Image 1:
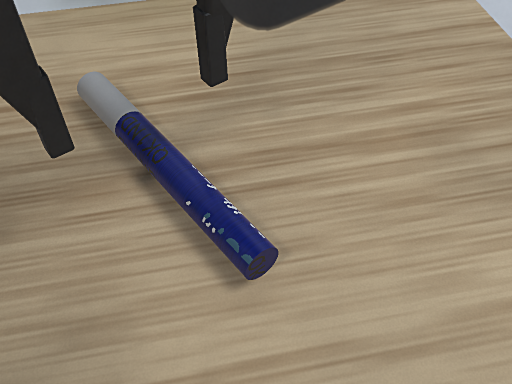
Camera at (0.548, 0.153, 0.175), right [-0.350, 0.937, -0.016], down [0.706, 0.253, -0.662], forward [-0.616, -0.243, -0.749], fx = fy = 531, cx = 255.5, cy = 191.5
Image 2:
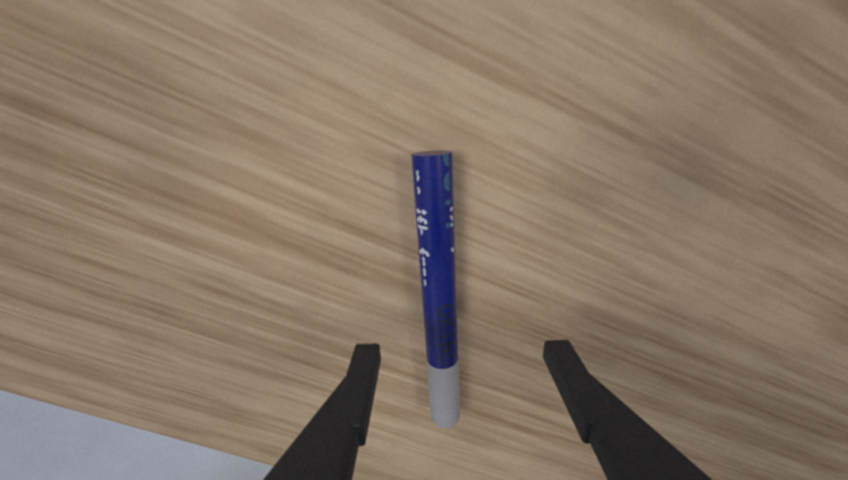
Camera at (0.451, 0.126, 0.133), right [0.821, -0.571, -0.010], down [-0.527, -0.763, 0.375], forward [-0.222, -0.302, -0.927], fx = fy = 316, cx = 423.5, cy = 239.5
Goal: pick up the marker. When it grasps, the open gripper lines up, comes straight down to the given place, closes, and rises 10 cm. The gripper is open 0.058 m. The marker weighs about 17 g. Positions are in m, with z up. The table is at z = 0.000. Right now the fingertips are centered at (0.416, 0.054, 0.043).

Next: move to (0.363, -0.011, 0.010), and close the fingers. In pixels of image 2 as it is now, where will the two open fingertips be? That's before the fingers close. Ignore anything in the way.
(385, 429) and (490, 428)

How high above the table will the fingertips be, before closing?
0.010 m

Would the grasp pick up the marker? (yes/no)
no
